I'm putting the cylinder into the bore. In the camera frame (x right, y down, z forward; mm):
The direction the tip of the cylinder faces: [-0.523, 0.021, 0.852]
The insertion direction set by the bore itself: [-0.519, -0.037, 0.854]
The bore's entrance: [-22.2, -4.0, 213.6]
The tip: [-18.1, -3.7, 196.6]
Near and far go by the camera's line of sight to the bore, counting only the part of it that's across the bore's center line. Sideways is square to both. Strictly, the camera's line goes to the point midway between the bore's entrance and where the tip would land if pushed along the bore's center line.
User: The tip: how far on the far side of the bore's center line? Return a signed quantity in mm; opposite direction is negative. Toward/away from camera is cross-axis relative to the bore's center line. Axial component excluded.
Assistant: -5

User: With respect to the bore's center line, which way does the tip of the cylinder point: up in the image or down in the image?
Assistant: down

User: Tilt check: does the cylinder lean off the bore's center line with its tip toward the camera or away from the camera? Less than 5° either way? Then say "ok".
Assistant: ok
